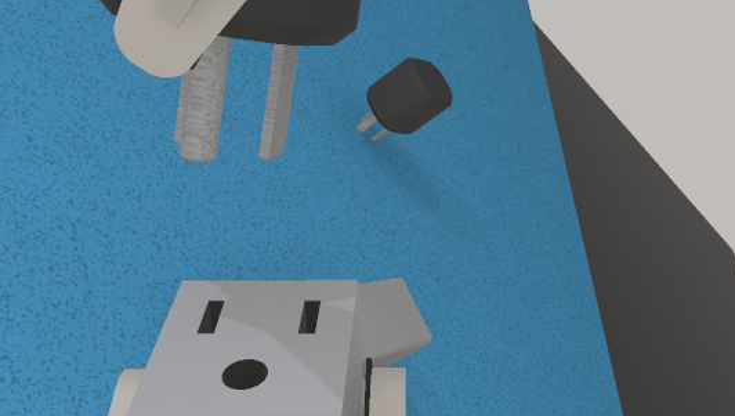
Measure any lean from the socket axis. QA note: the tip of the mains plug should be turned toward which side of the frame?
Right
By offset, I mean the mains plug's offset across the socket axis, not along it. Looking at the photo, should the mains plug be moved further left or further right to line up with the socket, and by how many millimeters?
Further right, 2 mm
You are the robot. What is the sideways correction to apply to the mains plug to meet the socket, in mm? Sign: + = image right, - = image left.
+2 mm
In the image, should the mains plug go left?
No
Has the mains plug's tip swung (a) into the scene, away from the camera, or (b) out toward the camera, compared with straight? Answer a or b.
b
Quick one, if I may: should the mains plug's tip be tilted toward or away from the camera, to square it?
Away
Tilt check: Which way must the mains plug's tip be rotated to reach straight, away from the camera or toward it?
The tip must be rotated 15° away from the camera.
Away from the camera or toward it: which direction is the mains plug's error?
Away from the camera.
